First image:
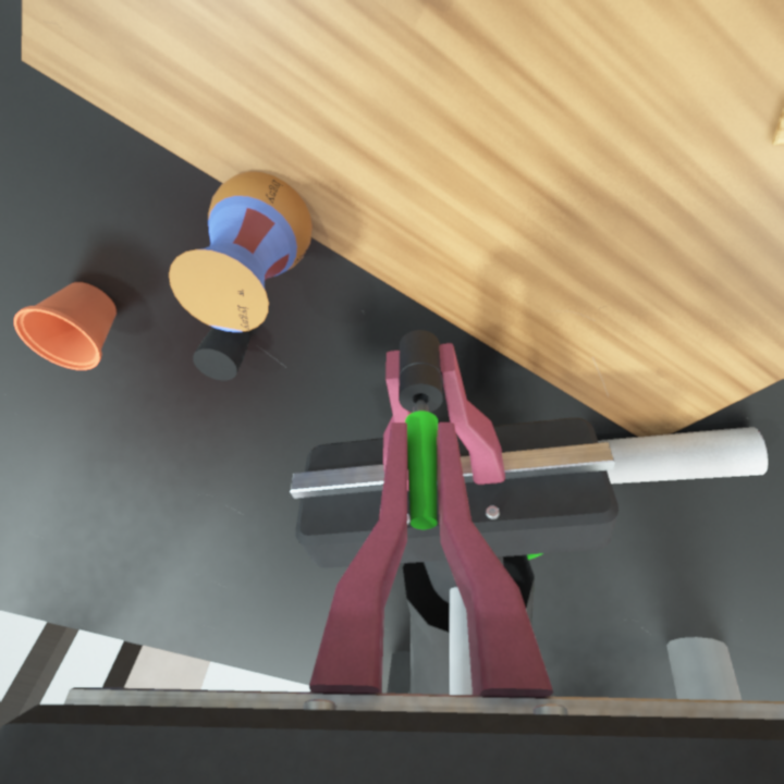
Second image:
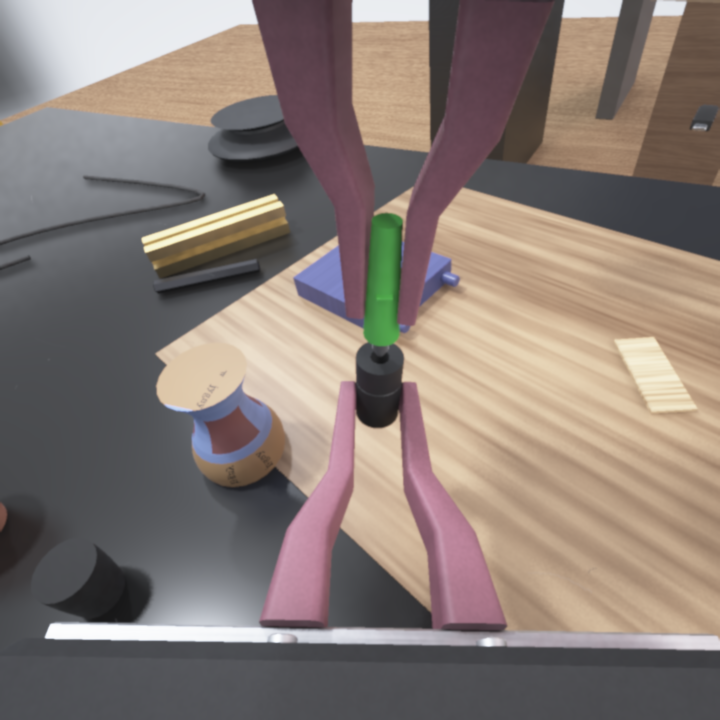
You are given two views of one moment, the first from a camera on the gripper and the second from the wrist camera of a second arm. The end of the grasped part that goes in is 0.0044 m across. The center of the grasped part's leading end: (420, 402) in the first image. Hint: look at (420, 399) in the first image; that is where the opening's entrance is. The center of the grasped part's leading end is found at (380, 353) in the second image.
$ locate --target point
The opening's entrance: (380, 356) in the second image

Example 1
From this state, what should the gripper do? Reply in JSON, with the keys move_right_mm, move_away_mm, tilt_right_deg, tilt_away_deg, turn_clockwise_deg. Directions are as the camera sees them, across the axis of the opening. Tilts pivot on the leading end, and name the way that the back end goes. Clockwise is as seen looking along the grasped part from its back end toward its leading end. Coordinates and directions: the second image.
{"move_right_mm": 0.0, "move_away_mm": 0.0, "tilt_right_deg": 0, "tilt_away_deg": 0, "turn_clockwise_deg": 0}
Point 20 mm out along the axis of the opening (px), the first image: (422, 455)
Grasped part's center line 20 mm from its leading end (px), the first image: (422, 459)
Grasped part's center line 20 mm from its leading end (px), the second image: (383, 292)
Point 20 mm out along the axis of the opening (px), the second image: (383, 297)
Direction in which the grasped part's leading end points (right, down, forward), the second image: [-0.01, 0.69, 0.73]
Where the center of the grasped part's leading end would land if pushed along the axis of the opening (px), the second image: (380, 356)
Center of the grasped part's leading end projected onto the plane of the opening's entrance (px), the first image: (420, 399)
